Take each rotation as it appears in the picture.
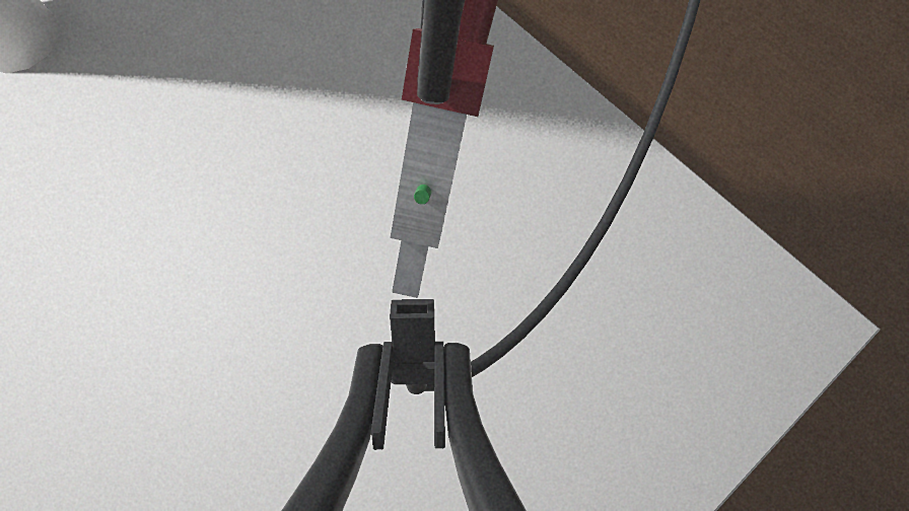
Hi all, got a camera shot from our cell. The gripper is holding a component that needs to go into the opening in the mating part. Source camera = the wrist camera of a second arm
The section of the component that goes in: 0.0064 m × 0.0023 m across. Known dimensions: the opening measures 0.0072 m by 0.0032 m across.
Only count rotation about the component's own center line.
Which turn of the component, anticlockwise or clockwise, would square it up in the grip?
anticlockwise
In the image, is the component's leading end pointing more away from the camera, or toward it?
away
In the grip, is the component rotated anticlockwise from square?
no
